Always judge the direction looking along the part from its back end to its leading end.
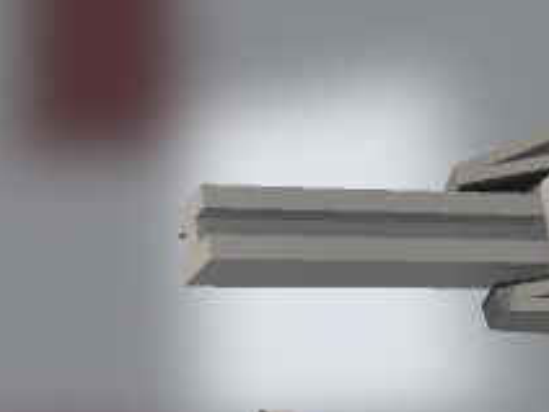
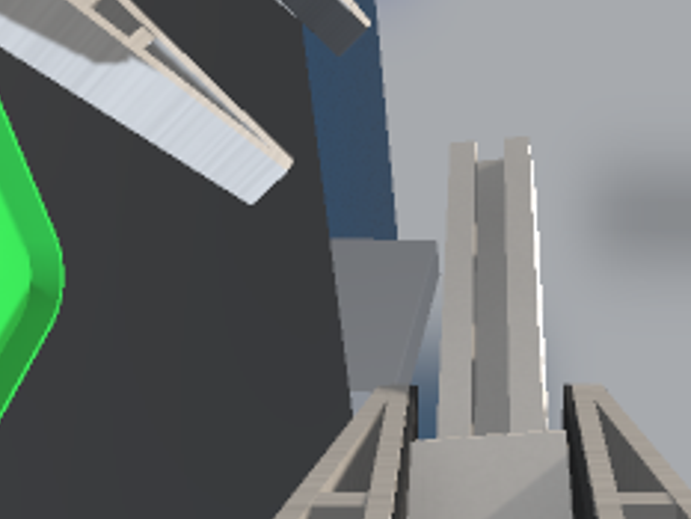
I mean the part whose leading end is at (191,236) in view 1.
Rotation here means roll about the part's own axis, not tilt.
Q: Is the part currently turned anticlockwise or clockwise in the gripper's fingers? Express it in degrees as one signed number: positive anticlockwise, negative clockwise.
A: 6.6
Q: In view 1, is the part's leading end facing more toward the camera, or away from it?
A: toward
